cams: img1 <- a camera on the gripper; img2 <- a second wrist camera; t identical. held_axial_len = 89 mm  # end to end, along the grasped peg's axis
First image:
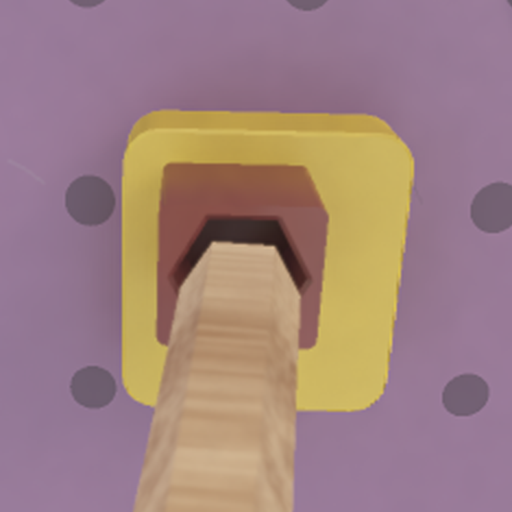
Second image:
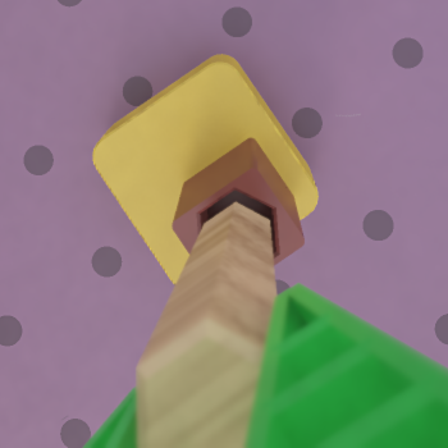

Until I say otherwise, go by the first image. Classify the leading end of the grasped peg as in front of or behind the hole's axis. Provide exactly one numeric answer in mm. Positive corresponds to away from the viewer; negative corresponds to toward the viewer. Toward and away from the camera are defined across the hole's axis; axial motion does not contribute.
0.0

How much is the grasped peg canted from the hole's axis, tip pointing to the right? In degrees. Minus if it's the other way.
7.2

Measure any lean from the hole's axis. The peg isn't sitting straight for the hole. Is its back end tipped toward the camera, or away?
Away
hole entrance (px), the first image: (239, 279)
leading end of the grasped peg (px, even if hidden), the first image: (240, 288)
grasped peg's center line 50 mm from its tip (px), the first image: (214, 498)
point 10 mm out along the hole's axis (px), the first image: (242, 299)
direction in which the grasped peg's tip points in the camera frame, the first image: [0.12, -0.63, 0.77]
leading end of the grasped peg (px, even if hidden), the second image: (238, 241)
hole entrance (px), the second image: (238, 233)
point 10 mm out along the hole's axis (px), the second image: (237, 251)
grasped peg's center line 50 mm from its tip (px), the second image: (228, 304)
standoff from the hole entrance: 4.5 mm
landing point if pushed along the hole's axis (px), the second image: (238, 233)
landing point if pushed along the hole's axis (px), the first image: (239, 278)
